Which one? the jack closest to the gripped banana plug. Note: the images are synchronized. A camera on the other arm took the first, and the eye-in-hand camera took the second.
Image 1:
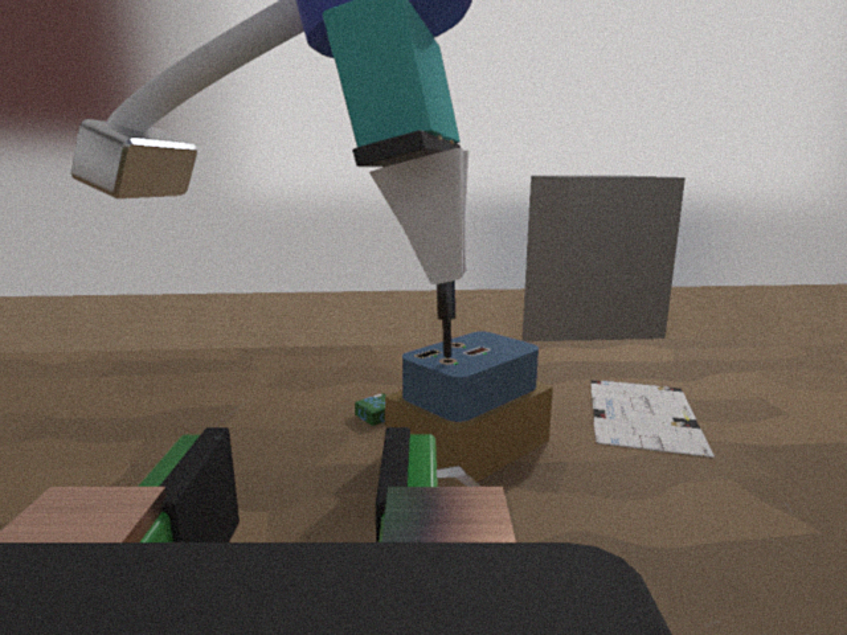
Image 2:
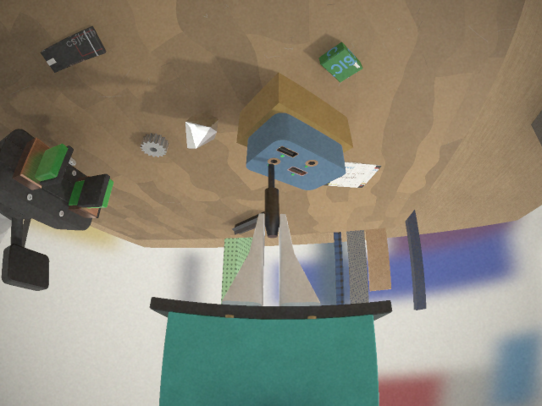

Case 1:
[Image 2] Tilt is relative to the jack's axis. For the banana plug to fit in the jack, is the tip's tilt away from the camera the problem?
Yes
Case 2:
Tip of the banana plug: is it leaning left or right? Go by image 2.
Left.
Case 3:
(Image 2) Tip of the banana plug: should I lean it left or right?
Right.
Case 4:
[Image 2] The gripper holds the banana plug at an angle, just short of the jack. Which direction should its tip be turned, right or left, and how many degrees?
Right, 1.6 degrees
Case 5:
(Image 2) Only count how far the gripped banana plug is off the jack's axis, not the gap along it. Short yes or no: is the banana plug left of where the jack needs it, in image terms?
Yes
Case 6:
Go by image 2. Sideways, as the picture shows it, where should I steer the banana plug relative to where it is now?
Further right
